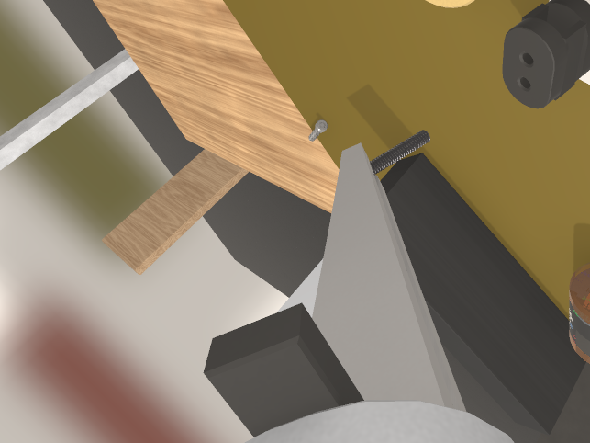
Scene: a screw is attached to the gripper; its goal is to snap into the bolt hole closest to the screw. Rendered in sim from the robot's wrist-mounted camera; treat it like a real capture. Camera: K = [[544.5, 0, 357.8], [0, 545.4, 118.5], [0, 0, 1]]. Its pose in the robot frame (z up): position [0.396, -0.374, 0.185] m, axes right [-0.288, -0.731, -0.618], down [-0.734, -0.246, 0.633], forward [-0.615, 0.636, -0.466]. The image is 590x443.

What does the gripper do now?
Swing the screw's tail end 5 degrees toward the bottom of the picture and 4 degrees to the far side, pivoting on its tip. Shift the screw 1 mm to the far side. Then slide it straight in.
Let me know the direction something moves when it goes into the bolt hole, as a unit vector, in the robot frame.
[-0.04, -0.21, -0.98]
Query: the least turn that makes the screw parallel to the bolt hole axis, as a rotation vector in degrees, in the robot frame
[1, -6, 1]
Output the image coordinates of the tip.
[426, 135]
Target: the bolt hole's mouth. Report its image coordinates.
[526, 59]
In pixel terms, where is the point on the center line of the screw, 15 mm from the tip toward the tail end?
[393, 155]
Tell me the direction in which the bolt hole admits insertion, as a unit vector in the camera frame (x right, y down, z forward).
[0.77, -0.54, 0.35]
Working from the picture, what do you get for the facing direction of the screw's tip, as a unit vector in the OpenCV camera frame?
[0.80, -0.44, 0.40]
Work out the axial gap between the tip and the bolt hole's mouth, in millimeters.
54
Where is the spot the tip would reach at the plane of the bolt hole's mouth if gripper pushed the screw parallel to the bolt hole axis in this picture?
[527, 58]
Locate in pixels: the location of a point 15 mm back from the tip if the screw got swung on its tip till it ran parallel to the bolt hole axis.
[394, 159]
